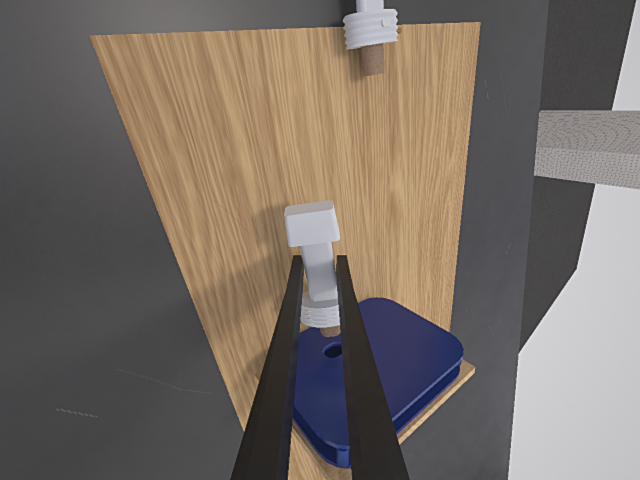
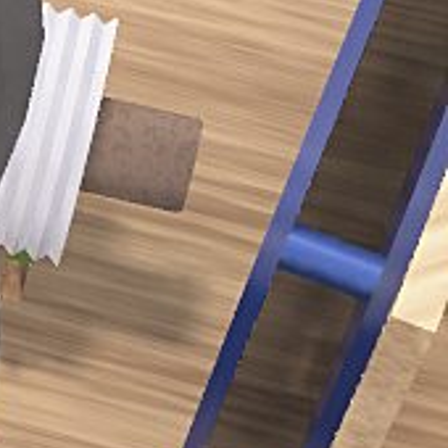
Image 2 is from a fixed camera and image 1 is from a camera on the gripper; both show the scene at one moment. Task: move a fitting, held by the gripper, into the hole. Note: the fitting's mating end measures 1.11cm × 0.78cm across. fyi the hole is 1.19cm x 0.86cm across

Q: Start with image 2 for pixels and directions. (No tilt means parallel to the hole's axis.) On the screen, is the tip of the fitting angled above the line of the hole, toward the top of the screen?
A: Yes
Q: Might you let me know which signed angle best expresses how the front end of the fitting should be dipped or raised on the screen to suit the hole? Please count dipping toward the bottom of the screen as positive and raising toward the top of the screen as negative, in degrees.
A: +8°
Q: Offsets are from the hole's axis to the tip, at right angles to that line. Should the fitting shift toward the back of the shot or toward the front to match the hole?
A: Toward the front
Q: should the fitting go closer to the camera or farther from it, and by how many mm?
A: closer to the camera, 2 mm
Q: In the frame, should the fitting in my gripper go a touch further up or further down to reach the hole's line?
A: up
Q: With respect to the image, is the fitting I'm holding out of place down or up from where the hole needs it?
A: down
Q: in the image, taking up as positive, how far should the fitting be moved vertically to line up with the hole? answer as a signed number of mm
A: +1 mm
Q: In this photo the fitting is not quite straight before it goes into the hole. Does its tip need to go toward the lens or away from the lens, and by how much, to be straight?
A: Toward the lens, 5°
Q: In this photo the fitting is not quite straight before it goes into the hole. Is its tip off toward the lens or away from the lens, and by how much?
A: Away from the lens, 5°
